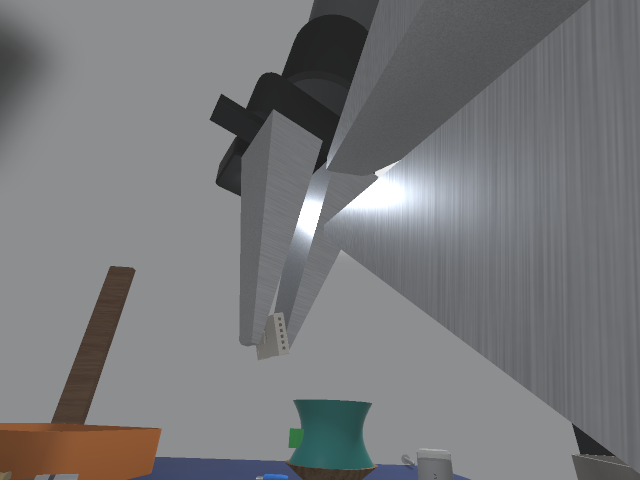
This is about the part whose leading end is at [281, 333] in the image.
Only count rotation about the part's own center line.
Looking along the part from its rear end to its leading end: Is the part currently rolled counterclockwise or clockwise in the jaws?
clockwise

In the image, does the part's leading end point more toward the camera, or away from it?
toward

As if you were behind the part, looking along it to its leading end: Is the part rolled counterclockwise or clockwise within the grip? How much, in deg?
24° clockwise
